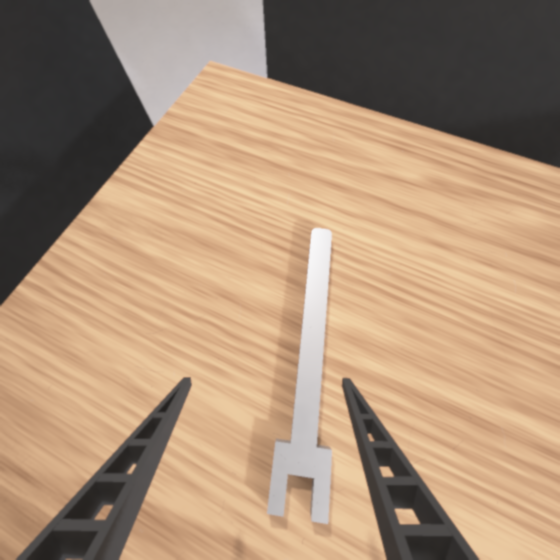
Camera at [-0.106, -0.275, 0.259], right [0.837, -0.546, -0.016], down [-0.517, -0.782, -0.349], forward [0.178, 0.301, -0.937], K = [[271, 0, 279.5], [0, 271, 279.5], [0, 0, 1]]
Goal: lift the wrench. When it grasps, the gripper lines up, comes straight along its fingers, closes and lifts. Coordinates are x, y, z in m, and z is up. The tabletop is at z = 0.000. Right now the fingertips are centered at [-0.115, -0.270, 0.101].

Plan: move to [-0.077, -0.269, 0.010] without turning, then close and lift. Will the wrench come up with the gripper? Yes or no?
Yes

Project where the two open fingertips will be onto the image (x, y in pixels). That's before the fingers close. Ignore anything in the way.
[262, 355] and [355, 355]
